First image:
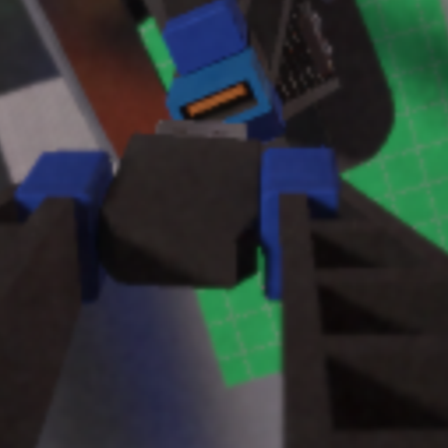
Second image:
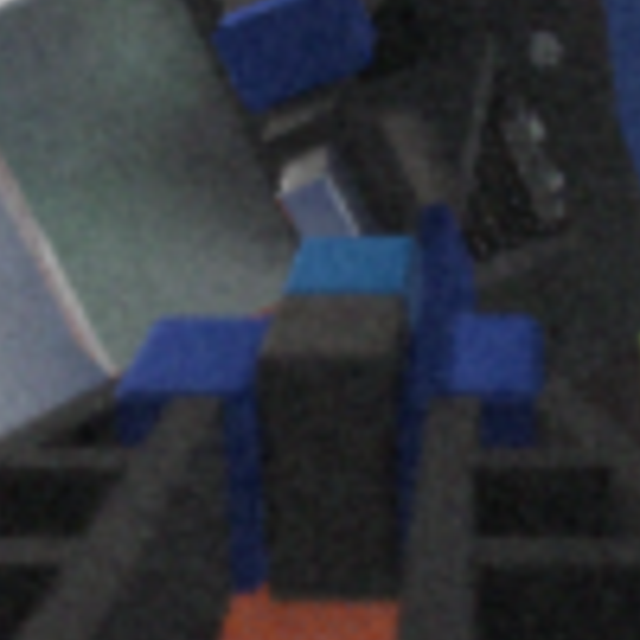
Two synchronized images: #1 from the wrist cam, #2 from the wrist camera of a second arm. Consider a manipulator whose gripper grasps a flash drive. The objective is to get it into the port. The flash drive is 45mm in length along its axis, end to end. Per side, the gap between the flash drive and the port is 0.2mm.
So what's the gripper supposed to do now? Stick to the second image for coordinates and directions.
Tilt the flash drive's tail end 2° right, pivoting on its tip. Turn it 26° counterclockwise, as seen from its tail end. Shift the flash drive 3.8 mm right and 1.3 mm to the near side. Then guide it straight in.
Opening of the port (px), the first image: [218, 106]
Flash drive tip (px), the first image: [202, 136]
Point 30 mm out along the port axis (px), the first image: [212, 171]
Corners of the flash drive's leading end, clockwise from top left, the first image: [159, 118], [246, 123], [244, 154], [158, 149]
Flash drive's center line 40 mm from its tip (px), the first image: [178, 245]
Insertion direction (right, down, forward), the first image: [-0.02, -0.39, 0.92]
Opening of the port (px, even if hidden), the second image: [362, 345]
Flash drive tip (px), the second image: [335, 248]
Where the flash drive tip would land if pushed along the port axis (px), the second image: [304, 347]
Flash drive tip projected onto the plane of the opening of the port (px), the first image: [209, 83]

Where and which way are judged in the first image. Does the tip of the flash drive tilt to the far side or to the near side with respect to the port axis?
Far side

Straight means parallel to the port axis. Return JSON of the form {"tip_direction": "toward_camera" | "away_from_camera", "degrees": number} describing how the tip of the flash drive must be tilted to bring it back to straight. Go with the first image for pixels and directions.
{"tip_direction": "toward_camera", "degrees": 2}

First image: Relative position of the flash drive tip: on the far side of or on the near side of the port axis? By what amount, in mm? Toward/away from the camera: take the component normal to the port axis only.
Near side, 3.6 mm

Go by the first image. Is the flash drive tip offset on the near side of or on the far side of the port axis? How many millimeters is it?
Near side, 3.6 mm
